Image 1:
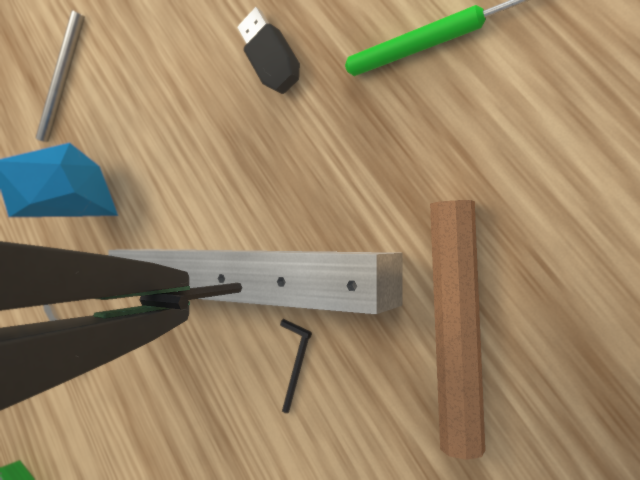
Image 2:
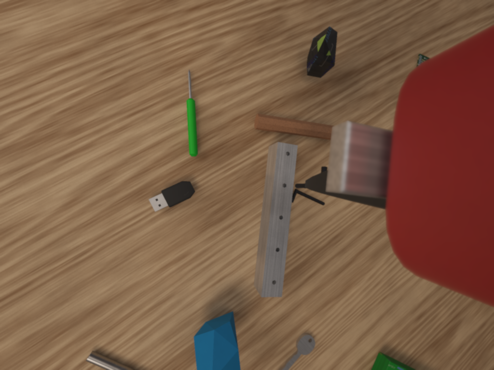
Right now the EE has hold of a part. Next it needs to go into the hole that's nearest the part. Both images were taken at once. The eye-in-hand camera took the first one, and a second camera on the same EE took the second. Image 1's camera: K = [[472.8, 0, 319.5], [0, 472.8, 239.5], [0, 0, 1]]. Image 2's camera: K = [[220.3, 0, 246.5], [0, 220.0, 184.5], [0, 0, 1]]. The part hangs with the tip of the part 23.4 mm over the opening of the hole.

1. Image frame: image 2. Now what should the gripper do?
It's lined up and straight, so push it straight in.
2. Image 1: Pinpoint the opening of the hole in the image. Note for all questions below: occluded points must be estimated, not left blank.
[281, 281]
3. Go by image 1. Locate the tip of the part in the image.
[238, 287]
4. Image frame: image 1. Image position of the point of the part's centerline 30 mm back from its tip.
[165, 297]
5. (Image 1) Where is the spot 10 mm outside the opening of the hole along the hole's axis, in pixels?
[264, 284]
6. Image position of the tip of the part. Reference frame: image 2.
[296, 185]
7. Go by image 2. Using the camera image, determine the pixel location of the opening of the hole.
[284, 185]
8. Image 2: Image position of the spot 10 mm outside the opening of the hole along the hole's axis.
[289, 185]
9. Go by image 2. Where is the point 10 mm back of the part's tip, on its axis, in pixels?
[302, 185]
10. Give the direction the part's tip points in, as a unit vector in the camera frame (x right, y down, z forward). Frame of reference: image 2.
[-0.25, 0.00, 0.97]
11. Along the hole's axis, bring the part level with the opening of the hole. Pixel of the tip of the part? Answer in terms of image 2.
[284, 185]
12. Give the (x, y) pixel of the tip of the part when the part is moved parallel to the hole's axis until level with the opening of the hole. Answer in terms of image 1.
[280, 281]
